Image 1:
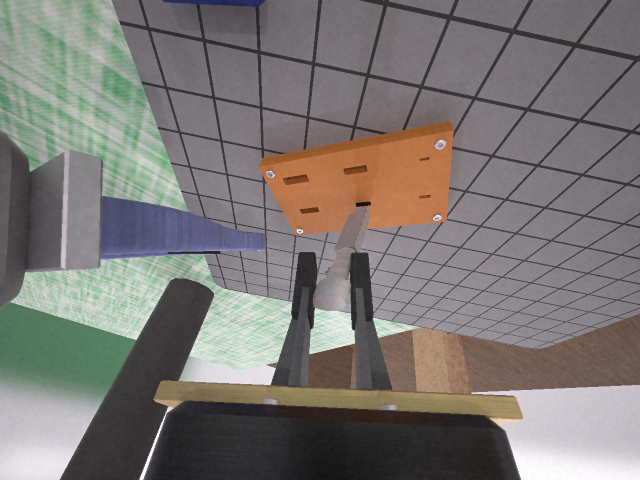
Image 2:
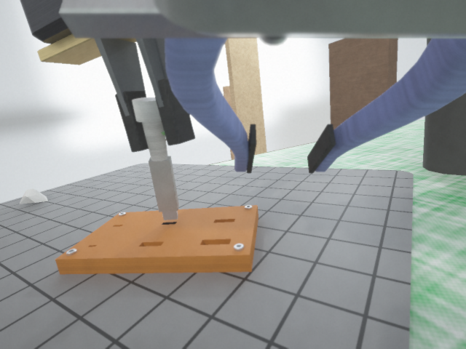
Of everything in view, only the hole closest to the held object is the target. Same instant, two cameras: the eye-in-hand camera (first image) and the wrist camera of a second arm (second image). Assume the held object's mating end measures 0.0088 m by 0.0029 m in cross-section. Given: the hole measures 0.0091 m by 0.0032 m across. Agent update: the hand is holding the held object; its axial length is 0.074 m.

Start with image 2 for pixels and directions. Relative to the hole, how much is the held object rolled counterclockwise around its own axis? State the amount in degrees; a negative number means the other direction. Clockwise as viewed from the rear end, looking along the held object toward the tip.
12
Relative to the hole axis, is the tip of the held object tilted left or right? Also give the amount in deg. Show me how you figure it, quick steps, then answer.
Tip at (171, 218)
50 mm back along its center line: (157, 144)
If it were straight, that would be at (156, 139)
The difference has a component of 0.1 px left
At about 1.84 px/mm, that's 0.1 / 1.84 = 0.1 mm
Its rear end leans asin(0.1 / 50) = 0° that way
Answer: 0 deg
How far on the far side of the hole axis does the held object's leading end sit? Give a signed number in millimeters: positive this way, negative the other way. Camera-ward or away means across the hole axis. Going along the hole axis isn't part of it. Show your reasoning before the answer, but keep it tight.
Image 2: tip at (171, 218), hole at (169, 223)
Image 1: tip at (362, 209), hole at (363, 204)
Let g be the gap along the axis, d the offset away from image 2's camera, and s the offset to the right in image 2
s ≈ 1.6 mm
In image 2 it looks 2.7 mm out along the axis: 0.93 g + 0.38 d = 2.7
In image 1 it looks -0.5 mm across the axis (right is positive): 0.61 d - 0.79 s = -0.5
Solving: g = 2.4 mm, d = 1.3 mm
Answer: 1.3
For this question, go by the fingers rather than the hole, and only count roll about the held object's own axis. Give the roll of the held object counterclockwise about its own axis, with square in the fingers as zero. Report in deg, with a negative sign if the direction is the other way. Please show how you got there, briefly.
Across its tip, its midline runs from (164, 218) to (177, 217)
Square in the fingers, that would run from (165, 217) to (176, 219)
So it's rolled about 24° counterclockwise
Answer: 24
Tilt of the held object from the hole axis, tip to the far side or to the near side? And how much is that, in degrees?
15 deg to the far side
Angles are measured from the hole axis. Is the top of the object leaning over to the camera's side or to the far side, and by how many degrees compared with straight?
To the camera's side, 15 degrees.
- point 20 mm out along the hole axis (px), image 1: (361, 228)
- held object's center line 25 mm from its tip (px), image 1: (353, 233)
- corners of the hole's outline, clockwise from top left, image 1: (355, 203), (370, 201), (371, 205), (356, 206)
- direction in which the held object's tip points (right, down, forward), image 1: [0.31, -0.61, 0.73]
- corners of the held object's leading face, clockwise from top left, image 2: (164, 217), (177, 216), (177, 219), (164, 220)
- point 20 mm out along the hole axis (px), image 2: (163, 193)
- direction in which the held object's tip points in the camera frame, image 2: [0.04, 0.88, 0.48]
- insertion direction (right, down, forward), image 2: [0.12, 0.96, 0.25]
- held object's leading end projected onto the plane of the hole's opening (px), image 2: (171, 221)
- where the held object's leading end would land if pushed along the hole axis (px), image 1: (362, 206)
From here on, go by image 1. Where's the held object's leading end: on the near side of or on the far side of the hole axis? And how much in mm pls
2.0 mm to the far side
